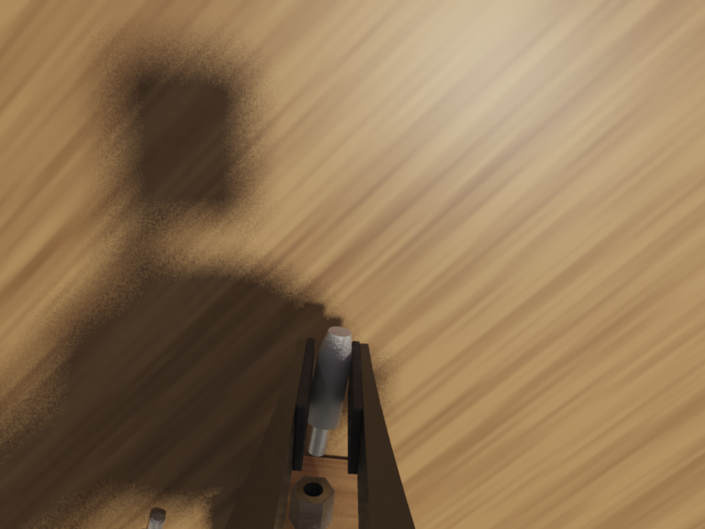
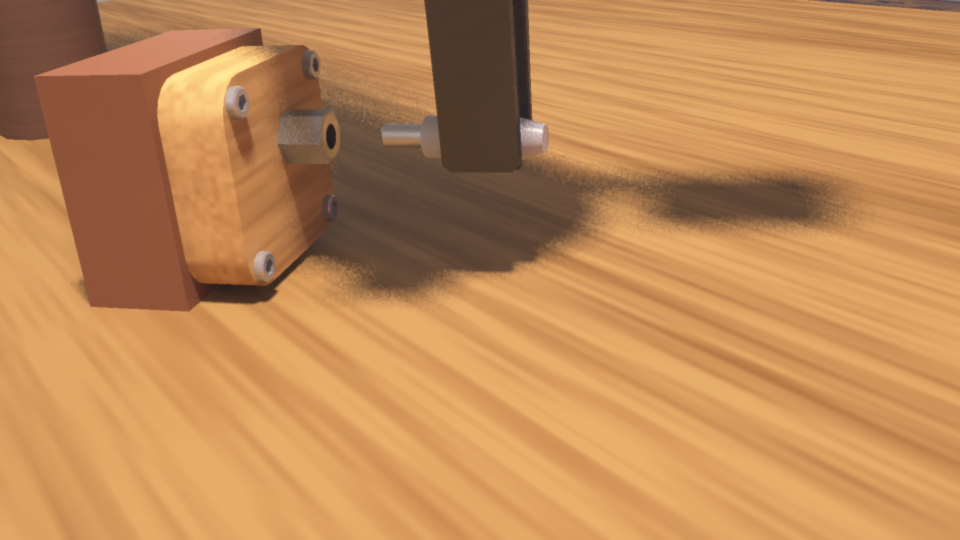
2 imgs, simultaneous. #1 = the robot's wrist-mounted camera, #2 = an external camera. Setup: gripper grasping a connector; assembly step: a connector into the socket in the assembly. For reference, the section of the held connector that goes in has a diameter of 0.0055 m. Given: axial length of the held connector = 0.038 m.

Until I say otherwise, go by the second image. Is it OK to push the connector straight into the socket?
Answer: No. Swing the connector's back end 4 degrees away from the camera, pivoting on its leading end. Then push it straight in.
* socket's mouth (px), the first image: (313, 489)
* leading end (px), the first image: (316, 452)
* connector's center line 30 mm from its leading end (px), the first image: (334, 359)
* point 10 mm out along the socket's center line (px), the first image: (316, 460)
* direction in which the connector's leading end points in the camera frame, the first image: [-0.18, 0.94, 0.28]
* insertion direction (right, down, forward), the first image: [-0.11, 0.95, 0.28]
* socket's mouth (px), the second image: (330, 136)
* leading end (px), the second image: (383, 135)
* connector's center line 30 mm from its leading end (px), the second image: (508, 137)
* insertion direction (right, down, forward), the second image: [-0.97, -0.03, 0.24]
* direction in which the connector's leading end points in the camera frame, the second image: [-0.95, -0.06, 0.31]
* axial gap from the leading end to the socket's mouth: 12.9 mm
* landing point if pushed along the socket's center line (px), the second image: (331, 135)
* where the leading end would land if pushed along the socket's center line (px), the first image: (312, 489)
